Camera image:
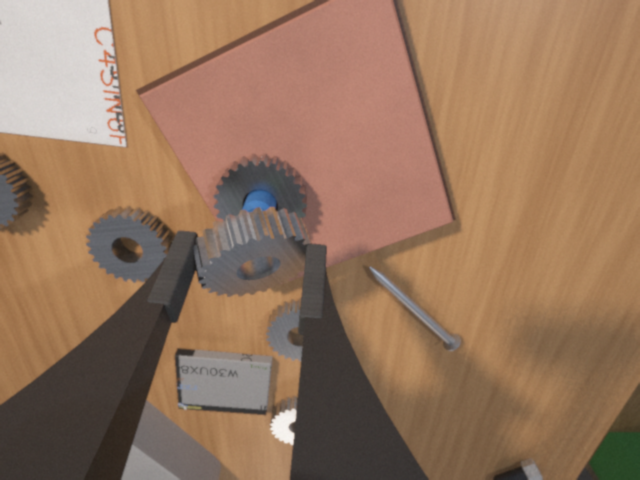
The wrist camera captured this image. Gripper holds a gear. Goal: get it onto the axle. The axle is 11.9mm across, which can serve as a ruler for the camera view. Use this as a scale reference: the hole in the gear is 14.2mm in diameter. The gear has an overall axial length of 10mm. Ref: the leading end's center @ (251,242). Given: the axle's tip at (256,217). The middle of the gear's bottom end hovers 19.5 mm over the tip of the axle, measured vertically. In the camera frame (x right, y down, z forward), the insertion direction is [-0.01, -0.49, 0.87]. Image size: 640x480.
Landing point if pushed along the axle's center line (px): (258,217)

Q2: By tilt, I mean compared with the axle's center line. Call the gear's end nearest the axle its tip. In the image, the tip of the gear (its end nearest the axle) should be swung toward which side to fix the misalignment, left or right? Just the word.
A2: right

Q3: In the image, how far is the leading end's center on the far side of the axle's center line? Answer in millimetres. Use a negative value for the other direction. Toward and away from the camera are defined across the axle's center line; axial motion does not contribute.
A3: -0.3
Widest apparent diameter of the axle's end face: 21 px
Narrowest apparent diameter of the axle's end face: 19 px
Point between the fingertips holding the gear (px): (253,247)
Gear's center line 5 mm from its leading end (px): (255,255)
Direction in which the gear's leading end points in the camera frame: [-0.32, -0.82, 0.47]

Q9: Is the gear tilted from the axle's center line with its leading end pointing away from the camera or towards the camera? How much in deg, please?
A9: Towards, 24 deg

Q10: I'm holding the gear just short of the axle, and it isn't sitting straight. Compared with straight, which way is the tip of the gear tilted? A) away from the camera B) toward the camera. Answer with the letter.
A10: B
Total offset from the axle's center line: 0.8 mm
